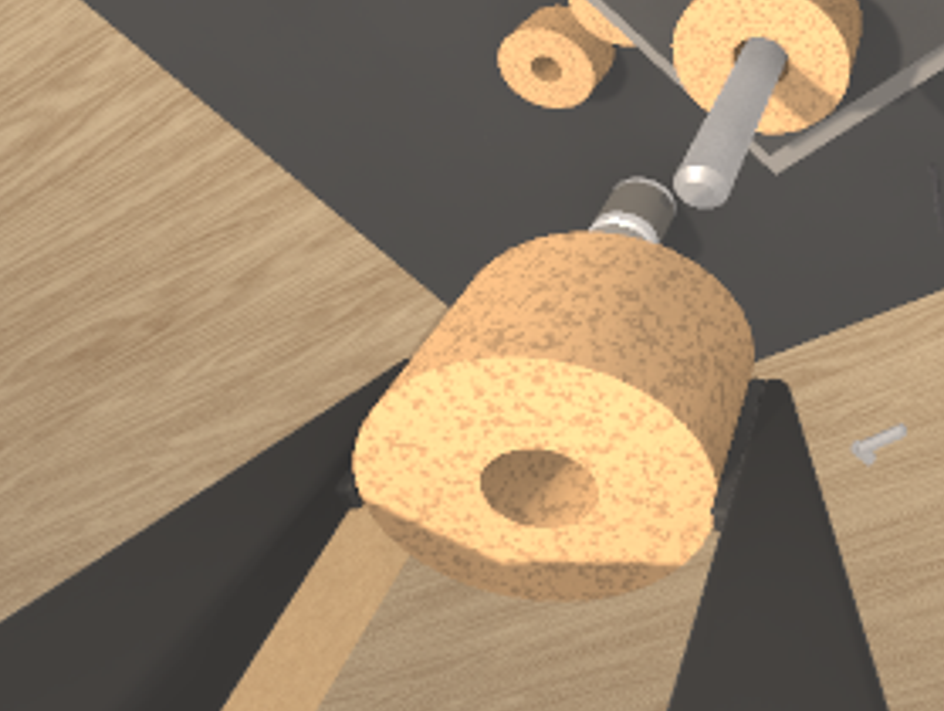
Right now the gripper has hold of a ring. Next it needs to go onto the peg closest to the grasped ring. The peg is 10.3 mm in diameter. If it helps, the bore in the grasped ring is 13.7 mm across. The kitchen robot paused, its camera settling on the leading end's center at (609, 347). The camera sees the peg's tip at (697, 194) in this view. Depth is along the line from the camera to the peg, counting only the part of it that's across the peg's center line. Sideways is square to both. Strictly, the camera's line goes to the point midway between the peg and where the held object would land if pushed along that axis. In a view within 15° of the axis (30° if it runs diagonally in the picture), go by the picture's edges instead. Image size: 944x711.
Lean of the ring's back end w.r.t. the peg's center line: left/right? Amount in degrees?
0 degrees
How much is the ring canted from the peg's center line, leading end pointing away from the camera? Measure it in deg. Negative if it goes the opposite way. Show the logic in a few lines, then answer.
If it were straight, the ring would be seen about 56° from end-on
It's seen about 50° from end-on
Its back end leans 56 - 50 = 6° closer to the camera, so its leading end points farther from the camera
Final answer: 6
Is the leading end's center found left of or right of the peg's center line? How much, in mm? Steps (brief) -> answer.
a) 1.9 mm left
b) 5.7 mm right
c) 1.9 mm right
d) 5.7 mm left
Leading end at (609, 347), peg at (697, 194)
Gap along the axis ≈ 31.6 mm
Pushed straight on, it lands at (685, 195)
Its miss has a component of 10.7 px left
Scale that way ≈ 5.6 px/mm
Offset = 10.7 / 5.6 = 1.9 mm
Final answer: a
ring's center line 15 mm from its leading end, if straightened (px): (557, 451)
